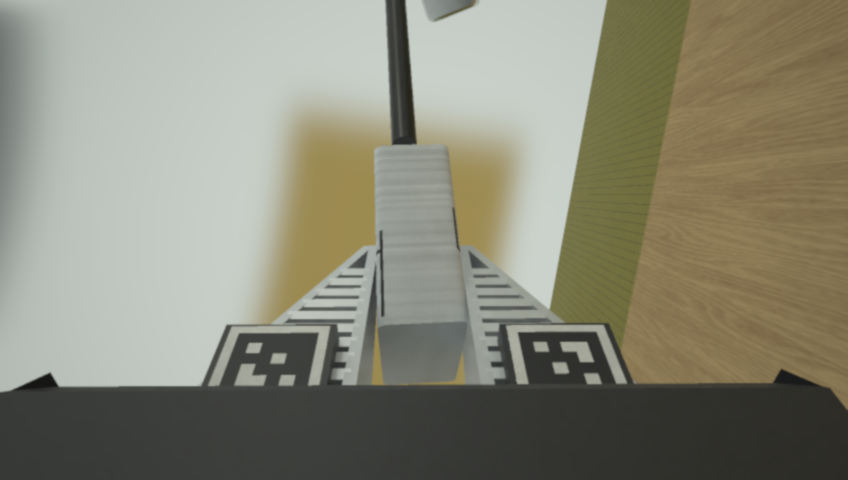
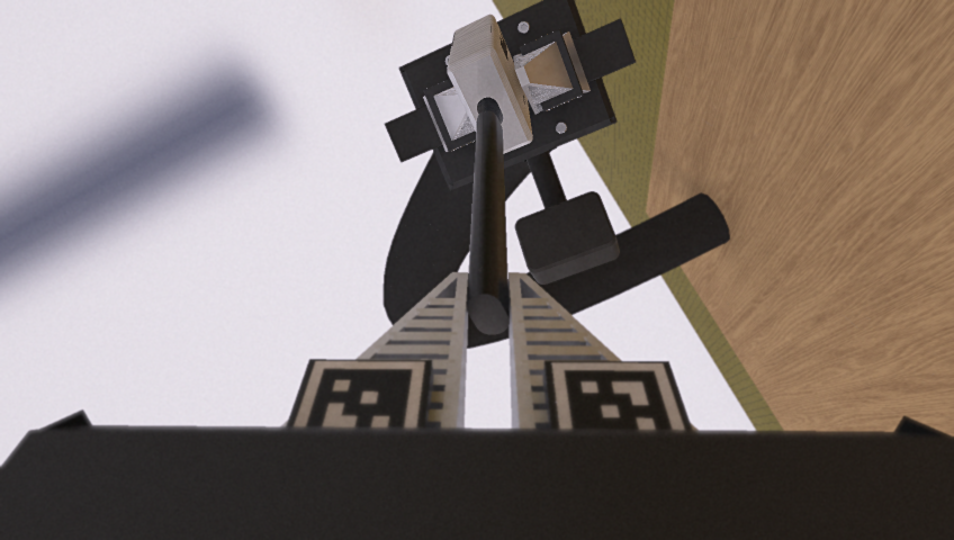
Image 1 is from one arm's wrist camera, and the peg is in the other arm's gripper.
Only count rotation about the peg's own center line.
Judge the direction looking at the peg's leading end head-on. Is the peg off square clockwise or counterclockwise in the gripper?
clockwise

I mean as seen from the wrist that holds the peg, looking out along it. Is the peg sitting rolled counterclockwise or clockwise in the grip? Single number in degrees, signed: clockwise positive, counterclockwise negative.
-24

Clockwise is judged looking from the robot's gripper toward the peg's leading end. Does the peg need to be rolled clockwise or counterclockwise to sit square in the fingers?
clockwise

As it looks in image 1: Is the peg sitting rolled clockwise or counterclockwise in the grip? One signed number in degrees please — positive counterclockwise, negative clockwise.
-24

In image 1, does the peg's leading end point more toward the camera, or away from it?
toward
